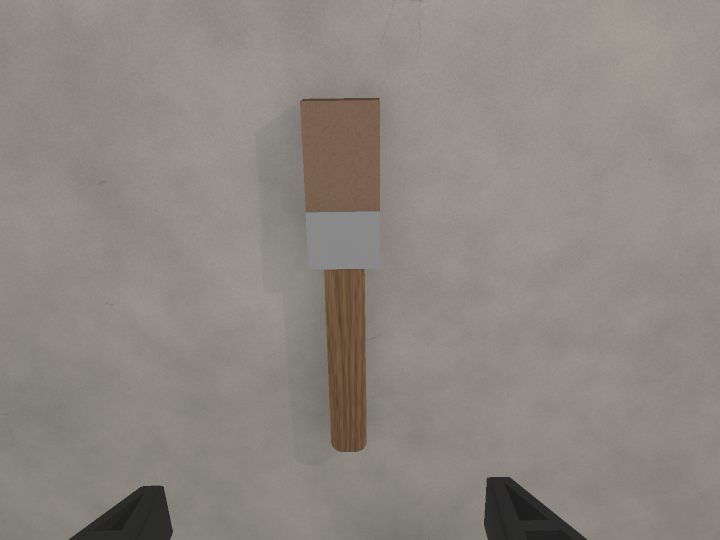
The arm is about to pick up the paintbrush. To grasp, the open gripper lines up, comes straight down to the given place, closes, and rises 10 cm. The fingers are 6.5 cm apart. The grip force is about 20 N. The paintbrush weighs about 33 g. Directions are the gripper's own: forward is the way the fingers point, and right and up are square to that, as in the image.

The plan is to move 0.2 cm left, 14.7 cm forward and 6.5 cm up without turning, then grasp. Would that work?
Yes.

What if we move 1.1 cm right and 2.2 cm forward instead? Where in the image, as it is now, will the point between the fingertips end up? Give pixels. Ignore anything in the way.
(376, 434)

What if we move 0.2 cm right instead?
(335, 505)

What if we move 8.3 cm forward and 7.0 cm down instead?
(348, 481)
